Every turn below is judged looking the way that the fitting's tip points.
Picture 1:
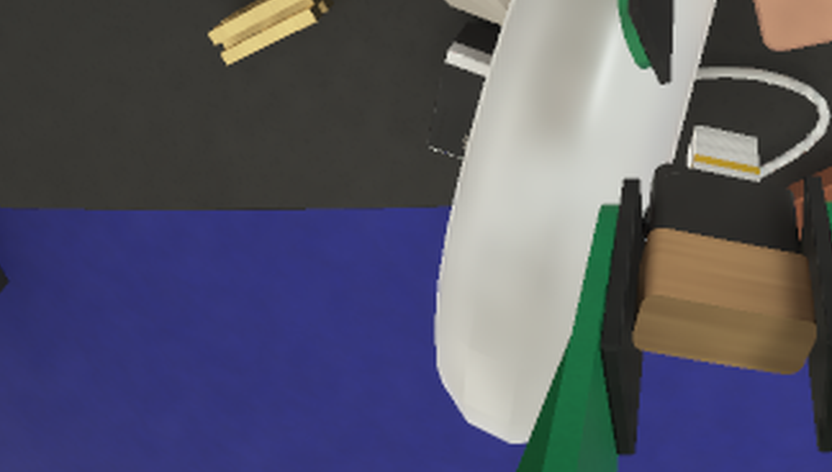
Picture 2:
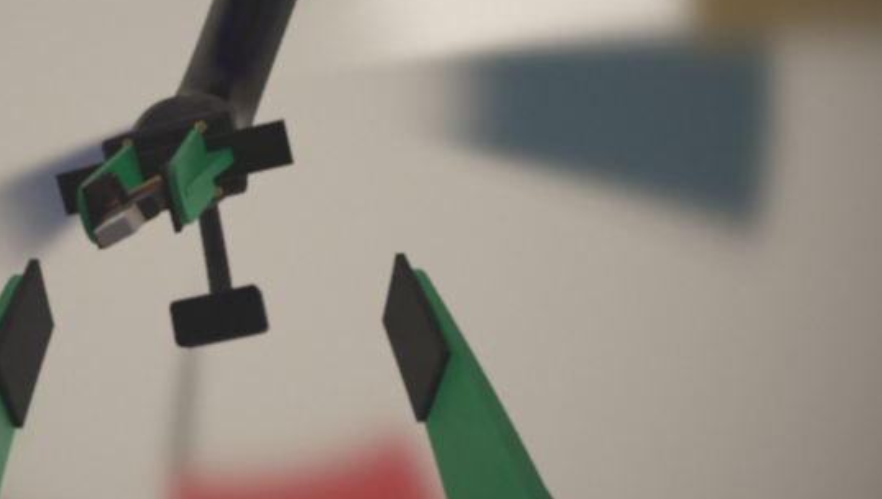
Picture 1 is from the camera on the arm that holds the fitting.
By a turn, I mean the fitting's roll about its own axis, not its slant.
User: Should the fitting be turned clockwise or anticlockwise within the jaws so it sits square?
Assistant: Anticlockwise
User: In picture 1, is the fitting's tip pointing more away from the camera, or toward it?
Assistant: Away
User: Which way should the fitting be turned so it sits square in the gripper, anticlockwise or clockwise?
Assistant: Anticlockwise
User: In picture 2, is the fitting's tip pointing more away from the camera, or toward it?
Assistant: Toward
